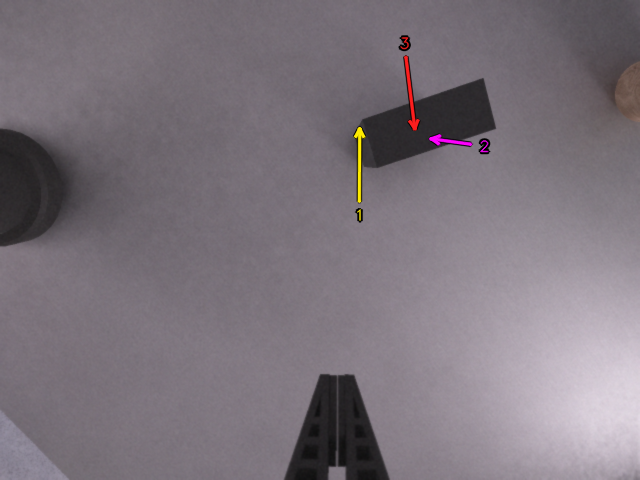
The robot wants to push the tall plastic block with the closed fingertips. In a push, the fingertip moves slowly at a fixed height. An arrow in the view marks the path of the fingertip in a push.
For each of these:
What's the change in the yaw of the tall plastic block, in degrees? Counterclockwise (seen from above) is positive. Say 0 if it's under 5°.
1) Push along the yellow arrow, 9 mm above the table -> -41
